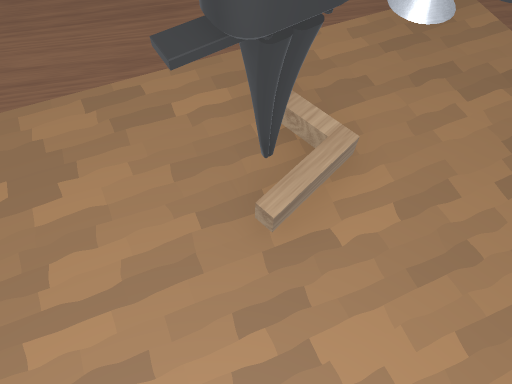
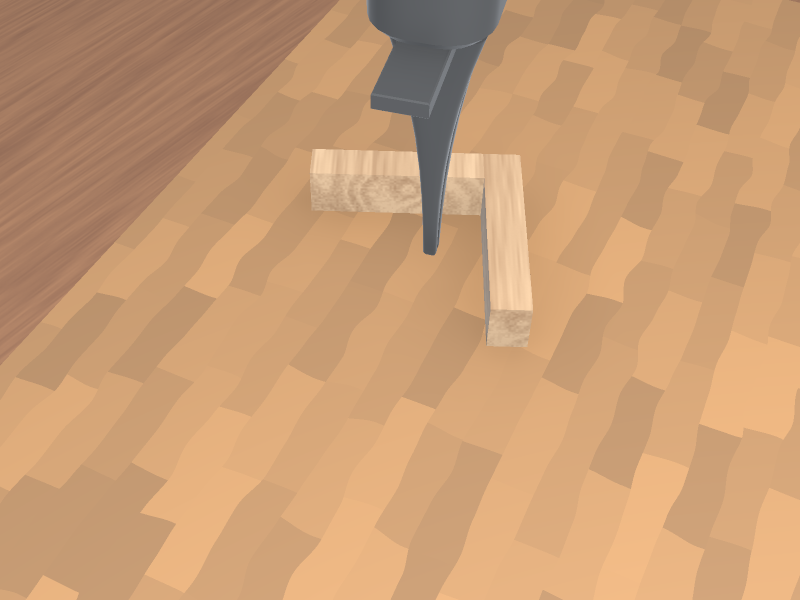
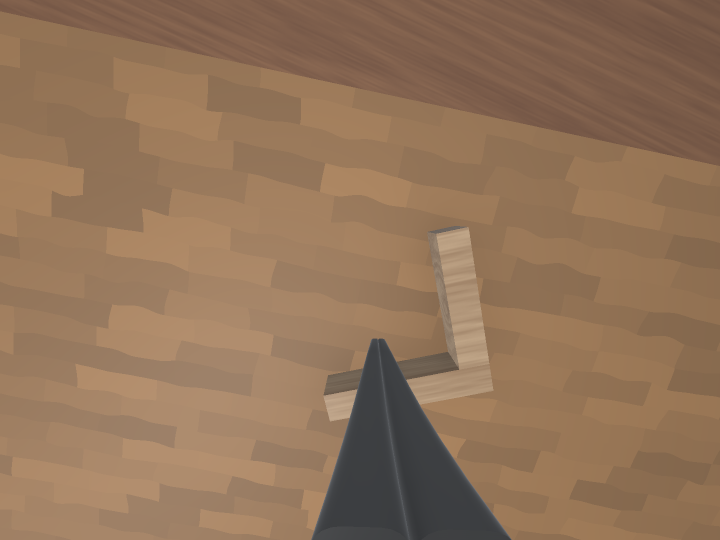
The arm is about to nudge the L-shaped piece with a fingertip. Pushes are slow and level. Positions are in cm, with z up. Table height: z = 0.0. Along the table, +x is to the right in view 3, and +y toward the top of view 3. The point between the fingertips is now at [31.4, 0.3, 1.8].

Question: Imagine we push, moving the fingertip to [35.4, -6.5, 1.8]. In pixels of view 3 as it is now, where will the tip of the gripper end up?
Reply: [443, 446]

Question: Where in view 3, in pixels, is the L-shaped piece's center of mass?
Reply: [427, 344]

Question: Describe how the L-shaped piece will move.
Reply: It slides, and turns counterclockwise by about 35° (seen from above).
